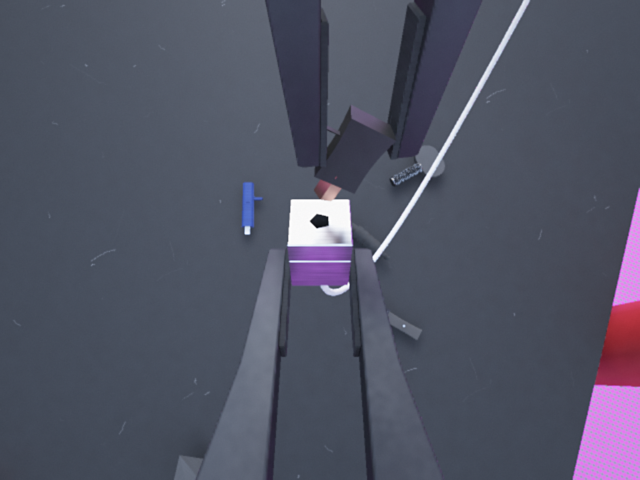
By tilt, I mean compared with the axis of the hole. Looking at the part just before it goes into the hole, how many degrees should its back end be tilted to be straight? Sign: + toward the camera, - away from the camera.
+2°
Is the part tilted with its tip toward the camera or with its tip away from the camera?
It's tilted 2° with its tip toward the camera.
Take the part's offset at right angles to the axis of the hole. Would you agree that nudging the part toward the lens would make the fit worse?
No
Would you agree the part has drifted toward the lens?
No
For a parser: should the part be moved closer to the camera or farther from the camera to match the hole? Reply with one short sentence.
It should be moved closer to the camera.
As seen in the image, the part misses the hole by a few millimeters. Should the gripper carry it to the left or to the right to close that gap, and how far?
To the left, 1.0 mm
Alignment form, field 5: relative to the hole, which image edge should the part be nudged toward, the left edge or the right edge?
Left edge
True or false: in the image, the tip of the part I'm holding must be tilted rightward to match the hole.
True
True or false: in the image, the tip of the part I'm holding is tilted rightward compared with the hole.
False
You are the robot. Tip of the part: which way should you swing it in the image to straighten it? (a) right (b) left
a
